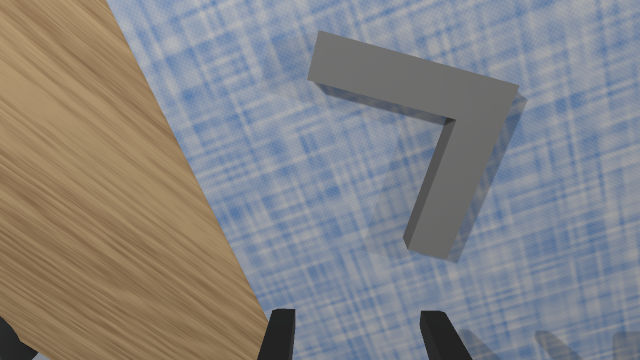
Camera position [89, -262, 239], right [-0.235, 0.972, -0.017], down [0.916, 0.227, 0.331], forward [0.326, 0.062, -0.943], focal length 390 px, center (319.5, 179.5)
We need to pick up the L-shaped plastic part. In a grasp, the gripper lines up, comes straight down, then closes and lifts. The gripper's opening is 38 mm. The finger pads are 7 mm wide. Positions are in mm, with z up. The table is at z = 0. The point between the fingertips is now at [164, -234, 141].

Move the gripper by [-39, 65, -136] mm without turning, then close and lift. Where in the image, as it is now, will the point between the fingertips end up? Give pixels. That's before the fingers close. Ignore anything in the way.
[460, 139]

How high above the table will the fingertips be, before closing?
4 mm

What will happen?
It's held firmly, and lifts cleanly.
